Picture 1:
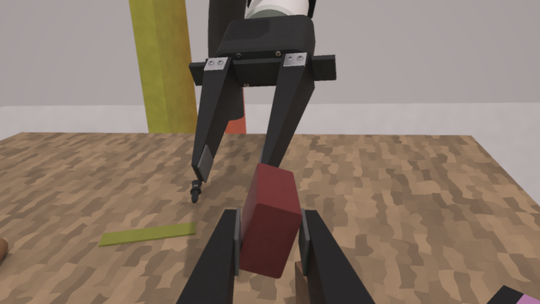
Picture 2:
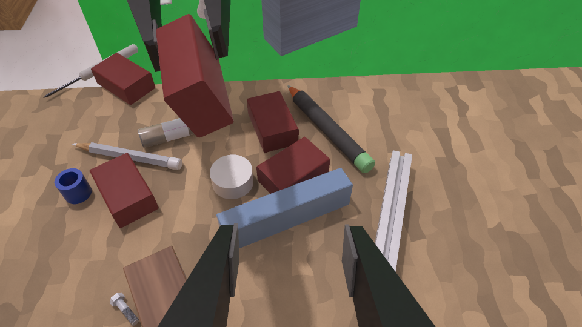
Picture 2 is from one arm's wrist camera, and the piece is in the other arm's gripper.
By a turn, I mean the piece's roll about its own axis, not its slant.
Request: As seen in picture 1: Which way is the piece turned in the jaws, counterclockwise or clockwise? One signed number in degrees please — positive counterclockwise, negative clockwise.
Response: -16
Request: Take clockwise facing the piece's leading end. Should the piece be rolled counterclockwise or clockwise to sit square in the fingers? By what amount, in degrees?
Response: 16° clockwise
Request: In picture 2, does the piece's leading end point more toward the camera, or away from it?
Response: Toward
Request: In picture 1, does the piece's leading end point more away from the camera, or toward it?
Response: Away
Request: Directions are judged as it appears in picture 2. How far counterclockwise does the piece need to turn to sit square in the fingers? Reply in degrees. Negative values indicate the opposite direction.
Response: -16
